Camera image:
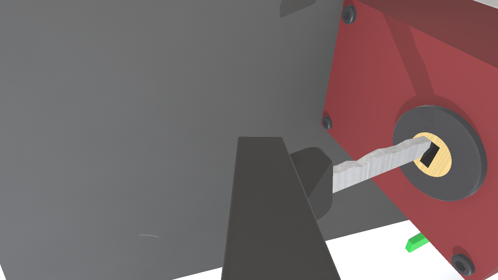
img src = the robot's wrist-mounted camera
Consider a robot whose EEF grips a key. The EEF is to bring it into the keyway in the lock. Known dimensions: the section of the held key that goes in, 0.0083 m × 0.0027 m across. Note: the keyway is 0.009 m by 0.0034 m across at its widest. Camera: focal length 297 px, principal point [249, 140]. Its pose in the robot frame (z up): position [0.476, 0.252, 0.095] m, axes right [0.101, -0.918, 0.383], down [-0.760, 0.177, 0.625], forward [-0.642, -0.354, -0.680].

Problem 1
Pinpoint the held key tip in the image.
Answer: [426, 141]
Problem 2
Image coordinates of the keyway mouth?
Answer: [429, 154]
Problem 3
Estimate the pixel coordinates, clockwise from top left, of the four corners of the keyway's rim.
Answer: [430, 140], [440, 147], [428, 168], [419, 160]
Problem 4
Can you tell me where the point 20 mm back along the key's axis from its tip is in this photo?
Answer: [367, 165]
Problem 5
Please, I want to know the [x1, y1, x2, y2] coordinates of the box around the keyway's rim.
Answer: [419, 140, 440, 168]
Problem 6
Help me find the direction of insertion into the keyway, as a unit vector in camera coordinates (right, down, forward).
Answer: [0.92, -0.28, 0.26]
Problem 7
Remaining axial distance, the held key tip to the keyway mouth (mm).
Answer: 4 mm
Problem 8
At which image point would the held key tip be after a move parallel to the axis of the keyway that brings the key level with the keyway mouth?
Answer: [436, 137]
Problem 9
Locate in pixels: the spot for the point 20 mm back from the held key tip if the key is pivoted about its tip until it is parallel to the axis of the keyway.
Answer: [370, 162]
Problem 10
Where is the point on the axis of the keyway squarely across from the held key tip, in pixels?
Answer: [419, 158]
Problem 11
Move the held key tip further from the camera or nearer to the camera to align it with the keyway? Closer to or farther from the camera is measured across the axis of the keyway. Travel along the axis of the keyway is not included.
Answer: Further
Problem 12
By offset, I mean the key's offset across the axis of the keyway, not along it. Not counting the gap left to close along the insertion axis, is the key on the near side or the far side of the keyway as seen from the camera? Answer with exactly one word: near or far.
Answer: near
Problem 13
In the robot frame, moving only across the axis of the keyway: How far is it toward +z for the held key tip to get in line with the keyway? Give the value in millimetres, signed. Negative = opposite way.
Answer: 0
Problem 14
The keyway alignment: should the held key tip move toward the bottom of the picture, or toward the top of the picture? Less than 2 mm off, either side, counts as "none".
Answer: Down
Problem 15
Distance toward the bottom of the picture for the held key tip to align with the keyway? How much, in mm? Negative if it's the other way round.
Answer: 4
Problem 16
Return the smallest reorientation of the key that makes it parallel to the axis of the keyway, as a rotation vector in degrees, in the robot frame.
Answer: [2, 0, -6]
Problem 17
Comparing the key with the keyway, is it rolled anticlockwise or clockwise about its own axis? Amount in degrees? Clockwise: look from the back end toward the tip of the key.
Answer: Anticlockwise, 6°
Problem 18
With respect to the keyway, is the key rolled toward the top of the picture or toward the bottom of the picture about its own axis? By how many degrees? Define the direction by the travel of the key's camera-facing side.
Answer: Up, 6°
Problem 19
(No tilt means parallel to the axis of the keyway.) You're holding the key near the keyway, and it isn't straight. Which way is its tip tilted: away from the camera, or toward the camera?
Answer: toward
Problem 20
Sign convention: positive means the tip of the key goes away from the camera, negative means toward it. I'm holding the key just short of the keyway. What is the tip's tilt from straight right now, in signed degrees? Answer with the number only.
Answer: -6
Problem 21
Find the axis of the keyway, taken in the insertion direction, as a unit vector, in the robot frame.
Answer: [0.14, -0.99, 0.00]
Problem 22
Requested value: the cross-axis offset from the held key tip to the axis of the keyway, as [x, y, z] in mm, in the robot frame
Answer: [-6.5, -0.9, 0.5]
